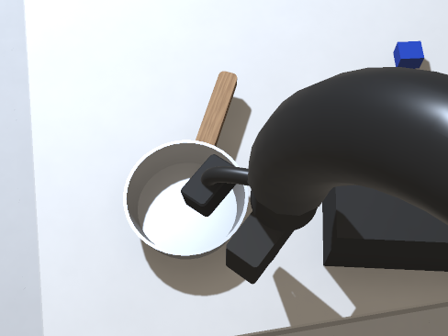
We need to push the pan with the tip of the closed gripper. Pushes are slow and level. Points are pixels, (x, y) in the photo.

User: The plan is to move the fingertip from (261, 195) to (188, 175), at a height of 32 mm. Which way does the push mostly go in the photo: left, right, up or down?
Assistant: left

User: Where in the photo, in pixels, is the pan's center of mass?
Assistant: (189, 198)

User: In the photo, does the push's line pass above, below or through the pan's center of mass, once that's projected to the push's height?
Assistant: Above it

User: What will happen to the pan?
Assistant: It slides, and turns counterclockwise by about 15° (seen from above).
